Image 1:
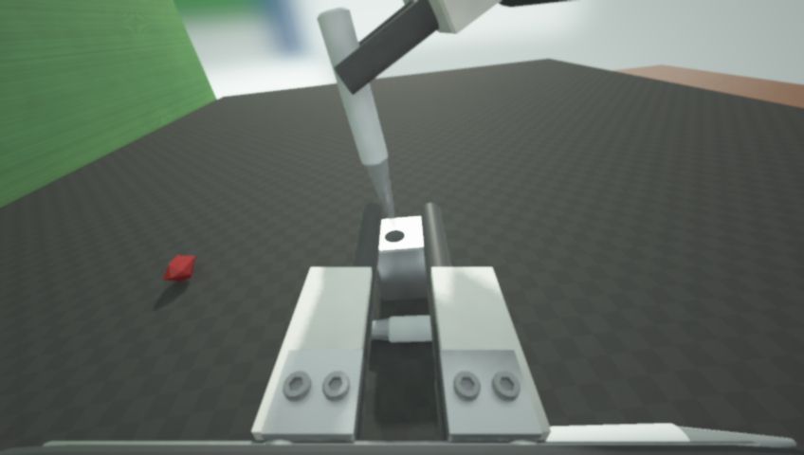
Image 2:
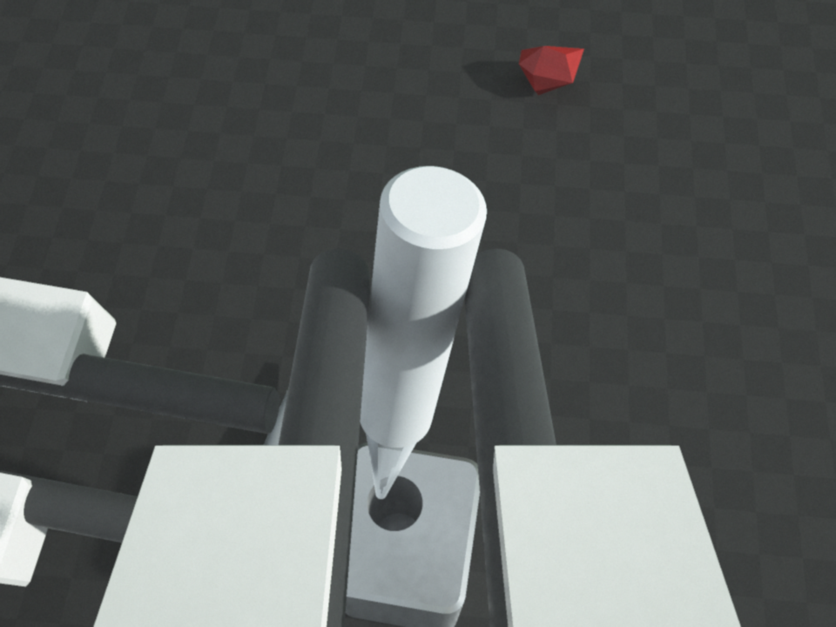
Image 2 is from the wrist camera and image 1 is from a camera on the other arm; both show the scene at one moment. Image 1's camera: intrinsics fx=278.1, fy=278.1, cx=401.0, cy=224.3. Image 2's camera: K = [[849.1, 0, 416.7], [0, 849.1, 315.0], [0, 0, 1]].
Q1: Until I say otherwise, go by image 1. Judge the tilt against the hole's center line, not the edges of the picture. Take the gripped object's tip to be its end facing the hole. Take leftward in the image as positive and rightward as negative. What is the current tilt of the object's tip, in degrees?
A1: -7°
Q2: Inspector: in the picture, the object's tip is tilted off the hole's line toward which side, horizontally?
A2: Right
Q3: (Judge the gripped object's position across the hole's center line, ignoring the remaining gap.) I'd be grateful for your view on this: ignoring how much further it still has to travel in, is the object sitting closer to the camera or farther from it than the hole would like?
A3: closer
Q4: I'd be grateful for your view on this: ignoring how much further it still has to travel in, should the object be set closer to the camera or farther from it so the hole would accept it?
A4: farther
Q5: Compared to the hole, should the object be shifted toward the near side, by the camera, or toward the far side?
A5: Toward the far side, 2.8 mm.
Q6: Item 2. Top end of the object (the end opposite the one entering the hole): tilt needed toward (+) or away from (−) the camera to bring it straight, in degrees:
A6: 5°
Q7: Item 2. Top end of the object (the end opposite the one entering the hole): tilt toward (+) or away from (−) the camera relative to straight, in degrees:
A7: -5°
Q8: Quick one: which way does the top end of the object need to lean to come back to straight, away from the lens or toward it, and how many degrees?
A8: Toward the lens, 5°
